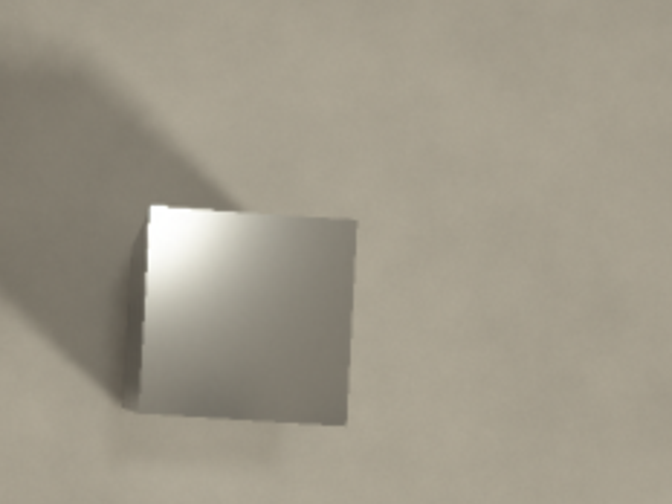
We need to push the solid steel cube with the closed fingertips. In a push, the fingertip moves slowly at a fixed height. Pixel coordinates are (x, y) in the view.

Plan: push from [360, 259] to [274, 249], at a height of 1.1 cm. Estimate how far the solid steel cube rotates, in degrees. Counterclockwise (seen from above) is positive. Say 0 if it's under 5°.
13
